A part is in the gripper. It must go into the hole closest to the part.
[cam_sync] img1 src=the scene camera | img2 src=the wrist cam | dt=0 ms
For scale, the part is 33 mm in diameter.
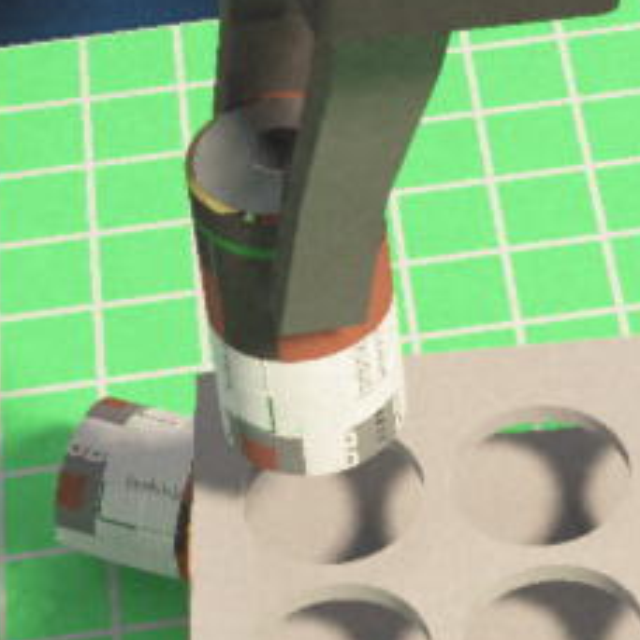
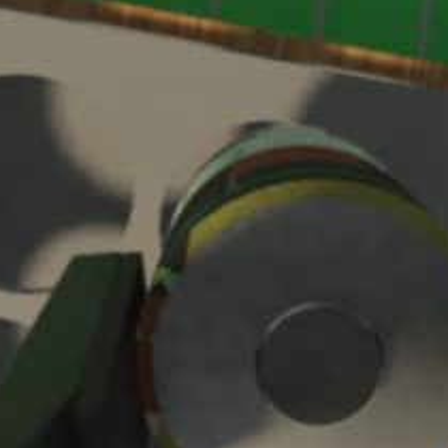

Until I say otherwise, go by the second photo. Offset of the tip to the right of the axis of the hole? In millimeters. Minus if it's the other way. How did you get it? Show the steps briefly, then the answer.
Tip at (291, 245), hole at (268, 230)
Gap along the axis ≈ 18.9 mm
Pushed straight in, it lands at (291, 224)
Its miss has a component of 23.0 px to the right
Scale that way ≈ 6.55 px/mm
Offset = 23.0 / 6.55 = 3.5 mm
Final answer: 3.5

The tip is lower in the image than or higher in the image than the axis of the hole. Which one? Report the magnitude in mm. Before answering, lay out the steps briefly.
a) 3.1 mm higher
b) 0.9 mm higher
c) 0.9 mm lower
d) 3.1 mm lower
Tip at (291, 245), hole at (268, 230)
Gap along the axis ≈ 18.9 mm
Pushed straight in, it lands at (291, 224)
Its miss has a component of 5.7 px toward the top of the picture
Scale that way ≈ 6.47 px/mm
Offset = 5.7 / 6.47 = 0.9 mm
Final answer: b

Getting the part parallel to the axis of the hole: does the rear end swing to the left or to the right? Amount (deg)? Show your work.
Tip at (291, 245)
50 mm back along its center line: (312, 333)
If it were straight, that would be at (292, 331)
The difference has a component of 19.7 px to the right
At about 10.18 px/mm, that's 19.7 / 10.18 = 1.9 mm
Its rear end leans asin(1.9 / 50) = 2° that way, so its tip points to the left
Final answer: left, 2°
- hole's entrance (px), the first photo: (332, 492)
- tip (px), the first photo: (314, 409)
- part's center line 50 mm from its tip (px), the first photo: (287, 202)
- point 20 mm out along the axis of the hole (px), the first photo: (322, 417)
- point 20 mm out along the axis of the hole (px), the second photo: (266, 253)
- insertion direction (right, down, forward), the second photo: [-0.03, -0.18, 0.98]
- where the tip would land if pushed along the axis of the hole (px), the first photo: (323, 479)
